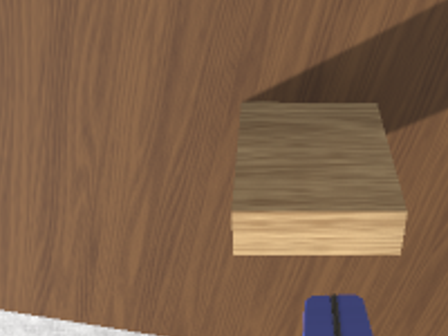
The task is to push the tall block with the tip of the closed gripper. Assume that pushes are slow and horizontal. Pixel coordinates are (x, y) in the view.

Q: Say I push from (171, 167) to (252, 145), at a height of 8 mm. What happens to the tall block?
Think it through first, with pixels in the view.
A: In the view, it goes mostly right.
The center of mass is at (312, 171). Projected to the push's height, it's at (309, 130).
The push's line passes through the center of mass.
Pushing right, through the center of mass, slides it with almost no turn.
Answer: It slides along with almost no turn.
